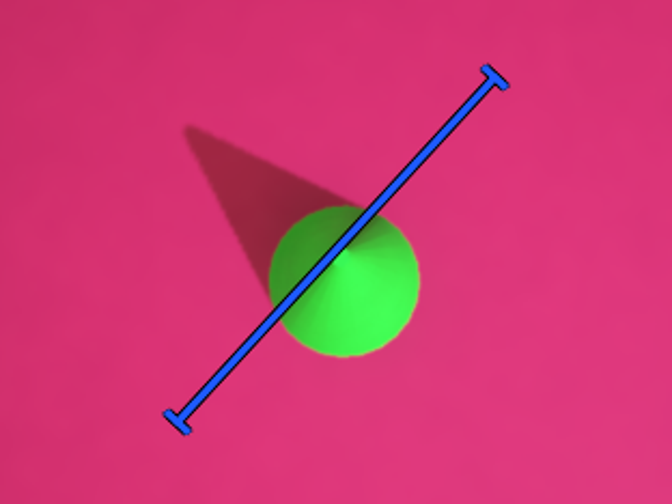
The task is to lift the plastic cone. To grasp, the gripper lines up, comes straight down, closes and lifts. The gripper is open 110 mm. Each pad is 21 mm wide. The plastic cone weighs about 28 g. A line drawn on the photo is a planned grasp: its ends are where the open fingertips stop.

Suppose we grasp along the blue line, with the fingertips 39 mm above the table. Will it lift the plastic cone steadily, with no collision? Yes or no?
Yes
